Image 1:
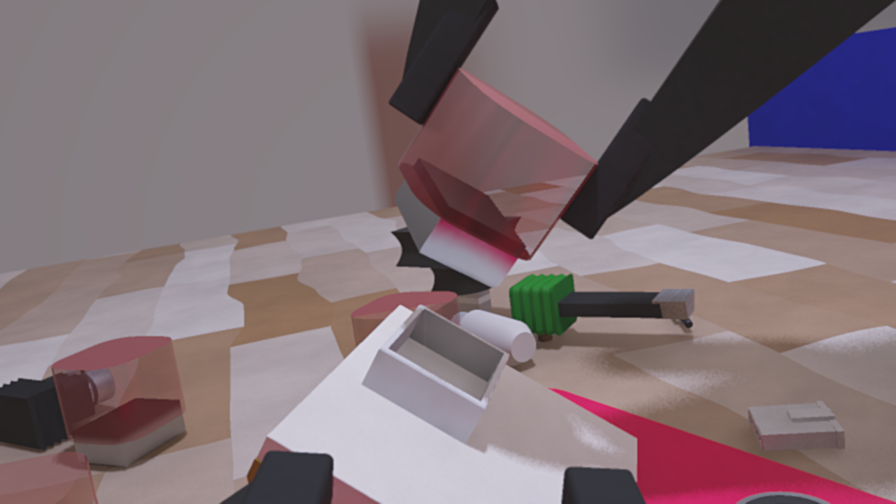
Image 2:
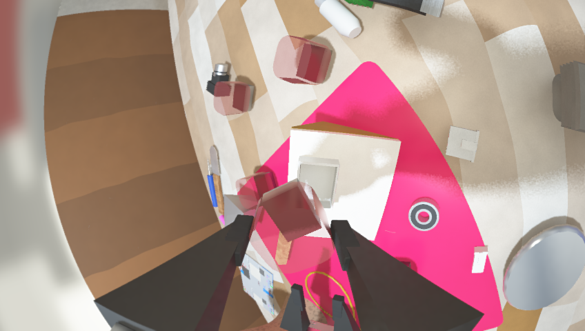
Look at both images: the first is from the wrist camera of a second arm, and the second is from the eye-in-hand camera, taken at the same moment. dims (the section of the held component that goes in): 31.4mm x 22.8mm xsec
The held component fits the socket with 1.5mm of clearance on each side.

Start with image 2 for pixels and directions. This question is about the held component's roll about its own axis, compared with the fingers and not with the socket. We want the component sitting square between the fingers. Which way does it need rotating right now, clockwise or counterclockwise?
It needs rotating clockwise, by 31.0°.
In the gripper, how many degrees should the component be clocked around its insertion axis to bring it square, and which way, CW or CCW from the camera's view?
31.0° CW
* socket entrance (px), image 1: (450, 351)
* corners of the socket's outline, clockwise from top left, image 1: (424, 308), (504, 353), (481, 401), (387, 348)
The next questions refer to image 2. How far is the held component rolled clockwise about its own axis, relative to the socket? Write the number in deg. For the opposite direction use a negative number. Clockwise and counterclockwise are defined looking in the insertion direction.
-31.1
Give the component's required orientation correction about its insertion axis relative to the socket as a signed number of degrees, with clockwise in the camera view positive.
31.1°
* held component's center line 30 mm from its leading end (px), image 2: (292, 234)
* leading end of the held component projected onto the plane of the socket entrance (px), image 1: (400, 324)
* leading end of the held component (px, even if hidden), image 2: (292, 205)
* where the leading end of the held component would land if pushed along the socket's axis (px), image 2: (296, 186)
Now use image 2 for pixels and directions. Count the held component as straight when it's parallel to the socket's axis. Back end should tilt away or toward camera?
away
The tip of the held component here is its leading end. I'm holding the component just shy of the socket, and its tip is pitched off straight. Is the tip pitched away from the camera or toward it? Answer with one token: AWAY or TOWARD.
AWAY
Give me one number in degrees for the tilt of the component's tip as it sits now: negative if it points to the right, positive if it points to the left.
+6.2°
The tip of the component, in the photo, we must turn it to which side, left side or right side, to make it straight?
right
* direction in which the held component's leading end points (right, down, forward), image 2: [0.00, -0.33, 0.94]
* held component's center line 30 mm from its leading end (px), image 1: (508, 142)
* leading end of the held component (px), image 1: (442, 242)
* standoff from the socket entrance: 25.0 mm
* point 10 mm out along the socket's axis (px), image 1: (467, 319)
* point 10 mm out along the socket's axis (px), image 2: (316, 194)
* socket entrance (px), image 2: (316, 187)
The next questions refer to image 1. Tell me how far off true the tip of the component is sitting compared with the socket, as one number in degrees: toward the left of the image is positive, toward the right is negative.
6.4°
